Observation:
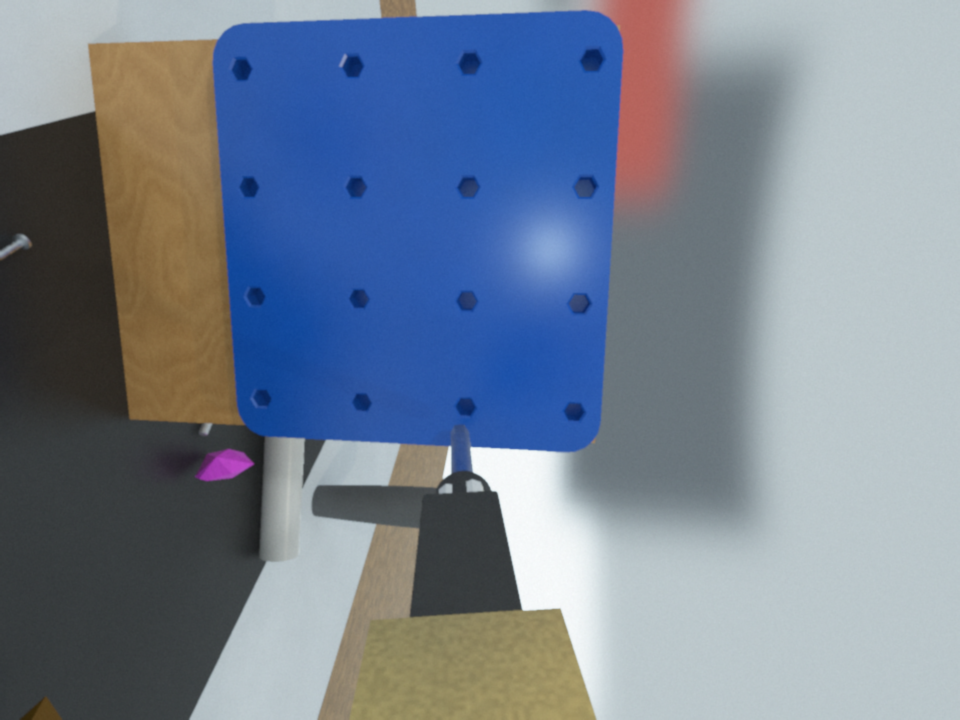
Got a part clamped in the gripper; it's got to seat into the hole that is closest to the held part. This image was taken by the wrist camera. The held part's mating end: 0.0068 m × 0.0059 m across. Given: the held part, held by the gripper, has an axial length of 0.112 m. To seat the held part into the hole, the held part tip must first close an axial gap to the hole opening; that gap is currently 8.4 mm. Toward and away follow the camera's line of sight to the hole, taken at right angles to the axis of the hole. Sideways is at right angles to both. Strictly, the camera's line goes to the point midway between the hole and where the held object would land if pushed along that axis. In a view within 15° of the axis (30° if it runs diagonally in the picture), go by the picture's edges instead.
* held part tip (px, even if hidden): (459, 432)
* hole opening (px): (464, 407)
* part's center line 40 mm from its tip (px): (462, 477)
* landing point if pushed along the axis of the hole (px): (462, 424)
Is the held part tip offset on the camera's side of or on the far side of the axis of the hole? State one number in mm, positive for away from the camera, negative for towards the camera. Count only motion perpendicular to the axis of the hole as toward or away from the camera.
7
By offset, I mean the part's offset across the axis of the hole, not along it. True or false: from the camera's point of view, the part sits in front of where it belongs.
False
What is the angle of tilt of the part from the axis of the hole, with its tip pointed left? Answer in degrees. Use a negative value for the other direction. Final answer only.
8.3
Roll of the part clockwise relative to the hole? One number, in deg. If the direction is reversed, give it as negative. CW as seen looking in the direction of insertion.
-3.2
